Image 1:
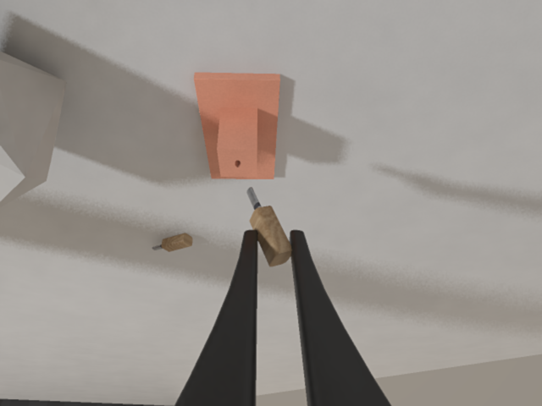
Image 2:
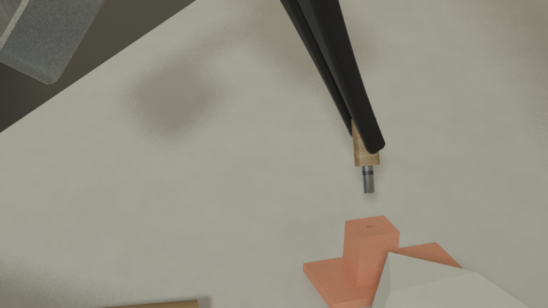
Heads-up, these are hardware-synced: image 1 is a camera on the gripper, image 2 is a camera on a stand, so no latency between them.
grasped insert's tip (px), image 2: x=369, y=192
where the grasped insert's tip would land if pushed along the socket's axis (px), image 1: x=250, y=163
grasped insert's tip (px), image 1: x=249, y=190
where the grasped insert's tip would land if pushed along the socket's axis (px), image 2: x=367, y=220
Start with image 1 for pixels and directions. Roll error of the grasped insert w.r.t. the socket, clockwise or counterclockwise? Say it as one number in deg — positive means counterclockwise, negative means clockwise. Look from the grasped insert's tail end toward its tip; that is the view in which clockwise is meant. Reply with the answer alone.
-17
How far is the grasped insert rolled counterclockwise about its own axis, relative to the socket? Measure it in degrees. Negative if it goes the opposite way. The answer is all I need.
-17
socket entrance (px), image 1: x=237, y=163
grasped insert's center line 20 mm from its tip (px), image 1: x=268, y=231
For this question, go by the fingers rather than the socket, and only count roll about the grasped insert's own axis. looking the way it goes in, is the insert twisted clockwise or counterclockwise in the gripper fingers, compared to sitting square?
clockwise
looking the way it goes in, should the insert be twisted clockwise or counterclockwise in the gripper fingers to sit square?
counterclockwise
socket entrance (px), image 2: x=372, y=226
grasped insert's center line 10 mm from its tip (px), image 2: x=367, y=169
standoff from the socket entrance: 13.6 mm
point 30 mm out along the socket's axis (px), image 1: x=234, y=225
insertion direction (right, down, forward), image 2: [-0.03, 0.91, 0.41]
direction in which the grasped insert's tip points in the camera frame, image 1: [-0.39, -0.79, 0.47]
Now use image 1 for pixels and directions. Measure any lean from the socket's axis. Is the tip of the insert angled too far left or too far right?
Too far left
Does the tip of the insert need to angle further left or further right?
Further right
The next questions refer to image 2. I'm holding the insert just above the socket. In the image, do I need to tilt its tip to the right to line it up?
No
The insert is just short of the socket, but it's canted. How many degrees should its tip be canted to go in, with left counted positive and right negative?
+9°
